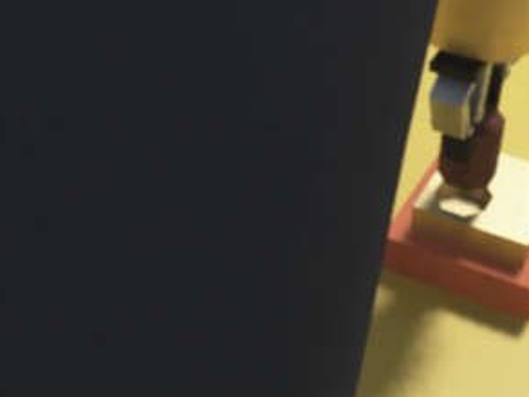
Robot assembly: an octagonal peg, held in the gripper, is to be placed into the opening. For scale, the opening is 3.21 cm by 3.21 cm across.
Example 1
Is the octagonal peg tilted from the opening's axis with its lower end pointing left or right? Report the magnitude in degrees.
0 degrees

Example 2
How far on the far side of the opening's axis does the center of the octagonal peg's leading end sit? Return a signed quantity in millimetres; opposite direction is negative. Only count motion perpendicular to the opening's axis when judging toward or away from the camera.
-0.3
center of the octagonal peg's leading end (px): (466, 171)
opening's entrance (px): (463, 195)
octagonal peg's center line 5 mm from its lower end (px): (467, 165)
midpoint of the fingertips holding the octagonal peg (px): (470, 137)
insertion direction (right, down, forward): [0.02, 0.68, 0.73]
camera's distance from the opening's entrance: 52.2 cm
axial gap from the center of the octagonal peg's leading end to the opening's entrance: 17.9 mm
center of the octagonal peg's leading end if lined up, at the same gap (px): (467, 171)
